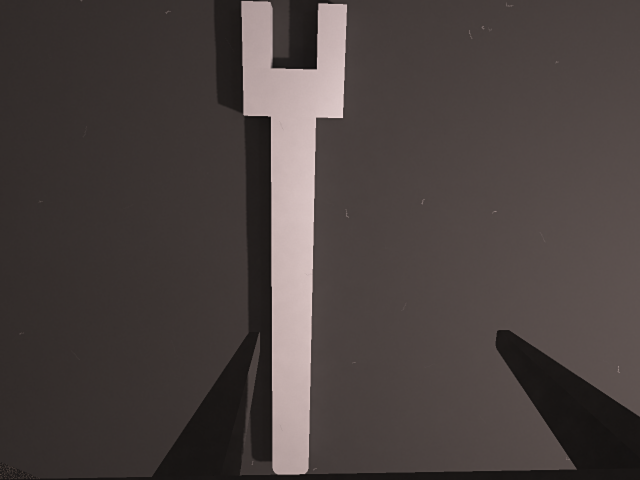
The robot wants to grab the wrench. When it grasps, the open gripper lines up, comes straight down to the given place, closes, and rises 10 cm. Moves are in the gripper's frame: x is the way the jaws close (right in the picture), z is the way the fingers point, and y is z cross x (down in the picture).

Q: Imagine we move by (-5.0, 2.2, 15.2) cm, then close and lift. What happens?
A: A finger hits the wrench on the way in.
